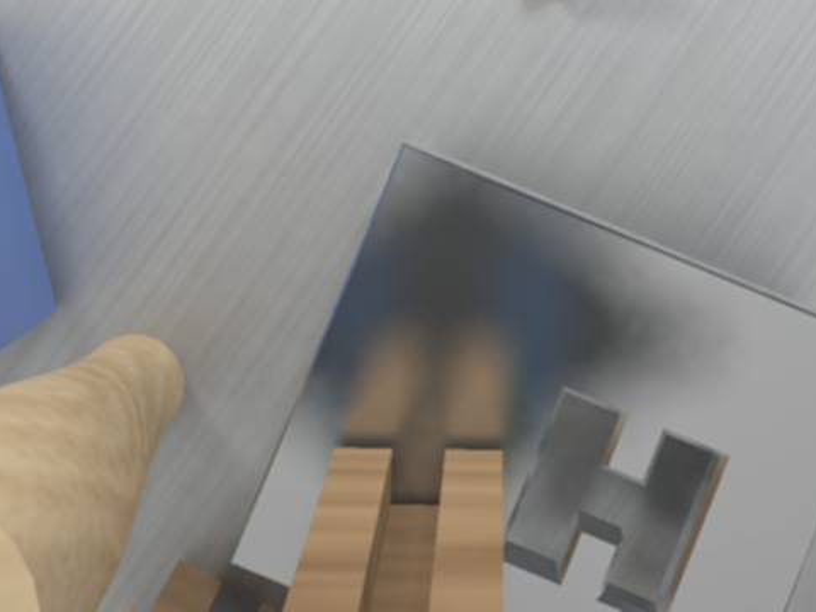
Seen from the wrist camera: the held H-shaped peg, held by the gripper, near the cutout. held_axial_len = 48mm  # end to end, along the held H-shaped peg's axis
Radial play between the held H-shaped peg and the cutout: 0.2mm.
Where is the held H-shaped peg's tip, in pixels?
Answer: (416, 531)
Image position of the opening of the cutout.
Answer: (612, 506)
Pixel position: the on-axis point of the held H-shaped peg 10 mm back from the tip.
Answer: (409, 582)
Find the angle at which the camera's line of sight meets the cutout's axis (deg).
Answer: 26.9°
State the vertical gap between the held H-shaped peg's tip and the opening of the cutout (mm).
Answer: 1.0 mm
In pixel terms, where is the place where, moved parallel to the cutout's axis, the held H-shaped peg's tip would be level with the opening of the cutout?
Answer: (417, 527)
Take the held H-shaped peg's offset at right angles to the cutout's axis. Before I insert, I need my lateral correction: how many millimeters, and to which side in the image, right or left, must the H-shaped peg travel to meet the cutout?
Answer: 25.7 mm, right
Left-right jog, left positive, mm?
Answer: -25.7 mm
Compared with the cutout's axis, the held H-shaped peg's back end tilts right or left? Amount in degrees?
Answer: Right, 0.1°
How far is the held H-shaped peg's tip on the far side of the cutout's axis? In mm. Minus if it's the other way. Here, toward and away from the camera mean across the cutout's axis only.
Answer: 1.9
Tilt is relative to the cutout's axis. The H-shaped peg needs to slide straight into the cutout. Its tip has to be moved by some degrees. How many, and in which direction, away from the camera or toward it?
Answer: 4.2 degrees, away from the camera.
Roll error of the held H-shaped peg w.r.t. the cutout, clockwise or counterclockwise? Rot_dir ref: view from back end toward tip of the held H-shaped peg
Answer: Counterclockwise
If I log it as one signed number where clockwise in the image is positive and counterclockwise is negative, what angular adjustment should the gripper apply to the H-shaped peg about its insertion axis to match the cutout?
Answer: 21.2°
